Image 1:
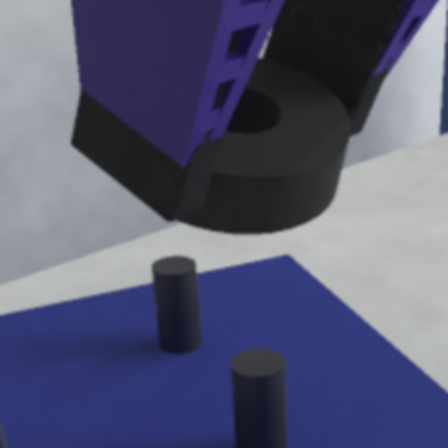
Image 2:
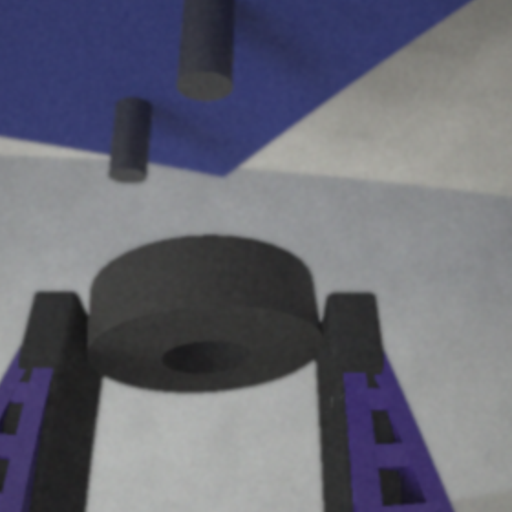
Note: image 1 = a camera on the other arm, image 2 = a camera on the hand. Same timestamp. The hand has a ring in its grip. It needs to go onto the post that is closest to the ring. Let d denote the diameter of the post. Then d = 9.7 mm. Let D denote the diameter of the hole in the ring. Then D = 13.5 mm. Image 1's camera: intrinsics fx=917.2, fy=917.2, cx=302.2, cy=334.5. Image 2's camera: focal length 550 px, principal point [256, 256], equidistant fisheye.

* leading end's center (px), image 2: [202, 295]
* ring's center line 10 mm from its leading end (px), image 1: [237, 112]
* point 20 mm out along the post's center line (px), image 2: [200, 195]
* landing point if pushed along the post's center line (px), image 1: [240, 356]
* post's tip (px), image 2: [204, 87]
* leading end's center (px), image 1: [229, 167]
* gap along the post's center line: 35 mm

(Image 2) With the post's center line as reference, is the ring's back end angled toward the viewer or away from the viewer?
toward

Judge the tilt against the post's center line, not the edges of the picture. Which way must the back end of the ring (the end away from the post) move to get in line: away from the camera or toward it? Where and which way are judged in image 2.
Away from the camera
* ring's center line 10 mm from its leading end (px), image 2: [205, 355]
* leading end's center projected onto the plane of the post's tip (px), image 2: [208, 98]

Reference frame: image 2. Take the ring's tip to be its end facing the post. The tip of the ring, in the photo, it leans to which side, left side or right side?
left
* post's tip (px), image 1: [258, 362]

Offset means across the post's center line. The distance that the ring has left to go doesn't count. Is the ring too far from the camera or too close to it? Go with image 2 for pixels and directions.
Too far from the camera, by 4 mm.

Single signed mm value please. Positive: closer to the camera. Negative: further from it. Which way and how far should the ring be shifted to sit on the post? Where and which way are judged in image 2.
4
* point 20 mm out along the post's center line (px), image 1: [253, 258]
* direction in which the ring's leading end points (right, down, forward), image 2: [-0.10, -0.85, 0.52]
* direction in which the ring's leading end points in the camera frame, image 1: [-0.17, 0.71, 0.69]
